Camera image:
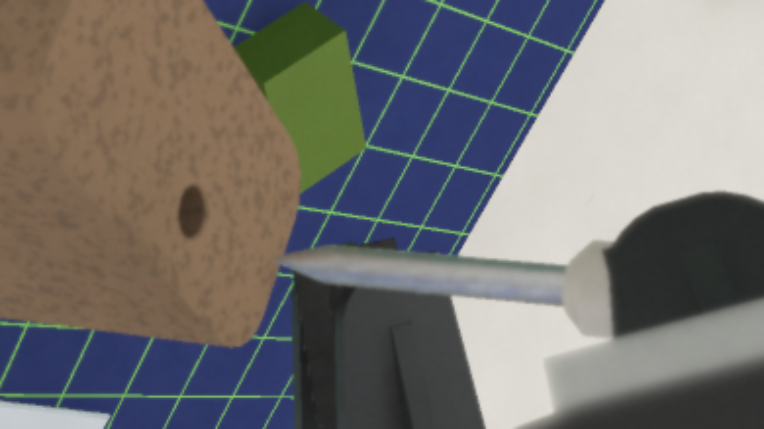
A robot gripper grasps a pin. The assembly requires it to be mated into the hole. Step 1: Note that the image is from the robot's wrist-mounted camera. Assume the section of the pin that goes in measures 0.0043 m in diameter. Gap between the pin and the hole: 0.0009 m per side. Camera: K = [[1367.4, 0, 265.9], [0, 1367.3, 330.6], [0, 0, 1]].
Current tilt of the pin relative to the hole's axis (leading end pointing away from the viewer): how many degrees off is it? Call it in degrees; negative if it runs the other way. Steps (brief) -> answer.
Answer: Leading end at (275, 259)
30 mm back along its center line: (534, 283)
If it were straight, that would be at (534, 283)
The difference has a component of 0.0 px toward the viewer
At about 2.85 px/mm, that's 0.0 / 2.85 = 0.0 mm
Its tail end leans asin(0.0 / 30) = 0° that way
=> 0
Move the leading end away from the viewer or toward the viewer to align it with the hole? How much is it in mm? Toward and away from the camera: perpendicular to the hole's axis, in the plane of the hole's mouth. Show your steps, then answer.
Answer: Leading end at (275, 259), hole at (193, 211)
Gap along the axis ≈ 12.4 mm
Pushed straight in, it lands at (182, 250)
Its miss has a component of 8.4 px toward the viewer
Scale that way ≈ 4.42 px/mm
Offset = 8.4 / 4.42 = 1.9 mm
=> 1.9 mm away
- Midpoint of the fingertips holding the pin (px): (694, 268)
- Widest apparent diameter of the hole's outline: 52 px
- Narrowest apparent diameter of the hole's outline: 27 px
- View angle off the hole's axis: 59°
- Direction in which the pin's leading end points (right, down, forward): [-0.88, -0.11, 0.46]
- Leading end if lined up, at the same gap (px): (286, 219)
